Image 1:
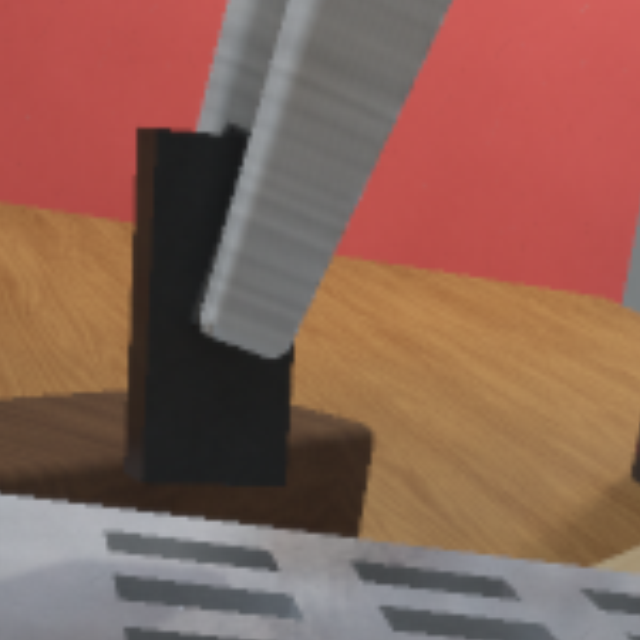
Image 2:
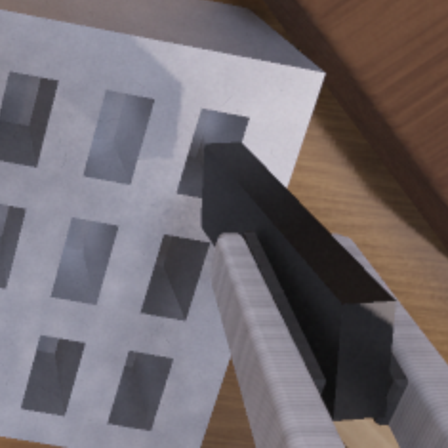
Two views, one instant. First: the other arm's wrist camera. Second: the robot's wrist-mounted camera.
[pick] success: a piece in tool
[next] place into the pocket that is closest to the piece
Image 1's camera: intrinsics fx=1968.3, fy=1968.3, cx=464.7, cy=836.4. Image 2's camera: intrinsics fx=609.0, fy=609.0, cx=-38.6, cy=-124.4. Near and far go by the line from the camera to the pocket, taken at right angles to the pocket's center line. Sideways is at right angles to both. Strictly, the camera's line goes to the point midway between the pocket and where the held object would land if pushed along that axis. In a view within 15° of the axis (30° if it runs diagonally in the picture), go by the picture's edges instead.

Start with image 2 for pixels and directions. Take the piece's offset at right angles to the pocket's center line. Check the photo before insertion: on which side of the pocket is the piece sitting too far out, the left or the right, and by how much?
The left, 1.7 mm
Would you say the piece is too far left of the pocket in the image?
Yes
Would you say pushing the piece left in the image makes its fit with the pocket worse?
Yes
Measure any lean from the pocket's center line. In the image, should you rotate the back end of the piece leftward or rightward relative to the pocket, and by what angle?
Leftward, 6°
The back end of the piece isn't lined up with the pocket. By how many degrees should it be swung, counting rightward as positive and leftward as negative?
-6°
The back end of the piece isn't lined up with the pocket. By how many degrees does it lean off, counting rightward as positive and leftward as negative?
+6°
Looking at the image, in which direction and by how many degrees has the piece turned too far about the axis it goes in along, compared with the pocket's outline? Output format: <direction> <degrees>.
counterclockwise 12
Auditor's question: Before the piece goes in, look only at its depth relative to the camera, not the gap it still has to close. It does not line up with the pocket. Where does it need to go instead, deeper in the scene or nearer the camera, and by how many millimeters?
Deeper in the scene, 1.3 mm
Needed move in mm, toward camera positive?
-1.3 mm
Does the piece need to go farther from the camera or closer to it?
Farther from the camera, by 1.3 mm.
